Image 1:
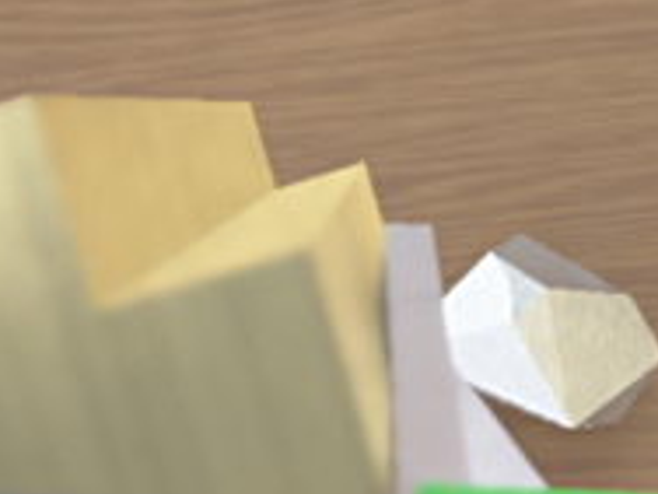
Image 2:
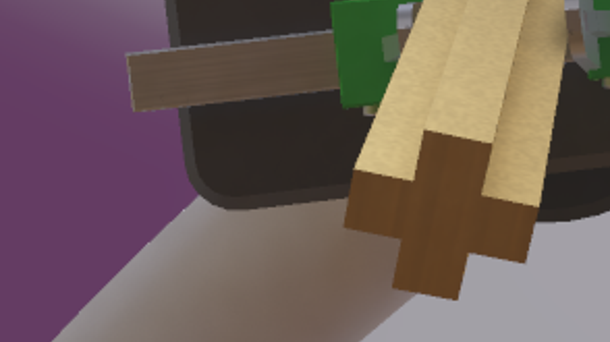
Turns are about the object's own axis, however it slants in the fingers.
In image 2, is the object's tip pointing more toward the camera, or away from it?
toward
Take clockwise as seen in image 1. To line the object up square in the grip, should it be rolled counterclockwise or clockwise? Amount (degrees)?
20° clockwise
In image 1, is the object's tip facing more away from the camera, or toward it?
away
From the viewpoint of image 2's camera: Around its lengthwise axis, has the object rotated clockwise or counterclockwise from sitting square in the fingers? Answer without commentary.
clockwise
